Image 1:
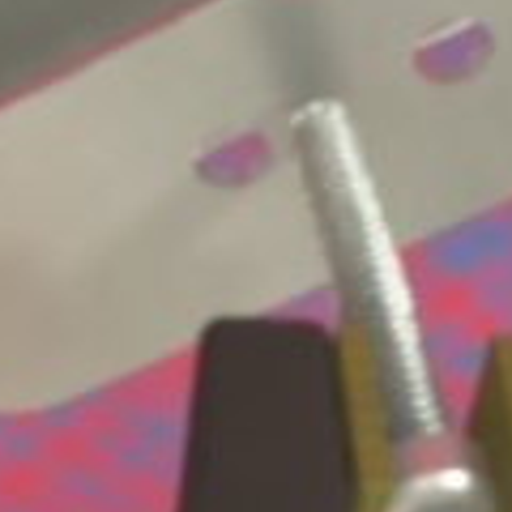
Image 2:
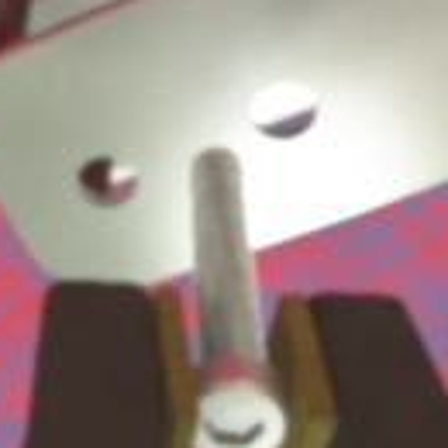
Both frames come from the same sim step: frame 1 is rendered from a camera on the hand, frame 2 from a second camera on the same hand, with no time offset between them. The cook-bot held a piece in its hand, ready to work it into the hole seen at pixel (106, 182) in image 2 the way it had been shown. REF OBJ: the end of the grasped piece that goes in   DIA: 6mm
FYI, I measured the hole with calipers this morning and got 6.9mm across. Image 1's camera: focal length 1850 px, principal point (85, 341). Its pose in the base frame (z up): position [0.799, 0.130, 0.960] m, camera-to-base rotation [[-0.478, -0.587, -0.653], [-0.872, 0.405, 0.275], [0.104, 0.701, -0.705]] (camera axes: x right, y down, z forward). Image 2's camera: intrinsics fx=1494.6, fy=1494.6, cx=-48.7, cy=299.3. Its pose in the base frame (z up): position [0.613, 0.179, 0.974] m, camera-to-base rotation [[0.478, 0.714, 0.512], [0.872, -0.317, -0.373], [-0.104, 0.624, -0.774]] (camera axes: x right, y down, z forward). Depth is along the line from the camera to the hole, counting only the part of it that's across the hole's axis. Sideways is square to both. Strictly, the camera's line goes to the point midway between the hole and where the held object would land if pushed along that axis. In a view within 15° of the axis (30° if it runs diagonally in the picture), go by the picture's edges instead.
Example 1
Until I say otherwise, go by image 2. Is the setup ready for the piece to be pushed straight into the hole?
No. Tilt the piece's tail end 2.3° away from the camera, pivoting on its tip. Move the piece 11.9 mm left and 3.6 mm away from the camera. Then push it straight in.
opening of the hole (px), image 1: (453, 51)
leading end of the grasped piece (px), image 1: (320, 127)
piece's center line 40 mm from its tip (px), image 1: (430, 499)
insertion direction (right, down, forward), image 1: [-0.10, -0.70, 0.71]
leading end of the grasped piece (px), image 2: (216, 168)
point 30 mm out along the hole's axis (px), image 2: (99, 358)
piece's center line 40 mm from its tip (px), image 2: (233, 411)
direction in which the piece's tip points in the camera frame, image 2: [0.10, -0.59, 0.80]
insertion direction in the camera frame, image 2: [0.10, -0.62, 0.77]
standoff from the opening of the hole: 3.1 mm
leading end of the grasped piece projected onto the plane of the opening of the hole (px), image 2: (215, 152)
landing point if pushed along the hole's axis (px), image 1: (314, 105)

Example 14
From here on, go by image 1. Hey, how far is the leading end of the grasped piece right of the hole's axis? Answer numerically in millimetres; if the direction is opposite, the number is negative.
-12.5
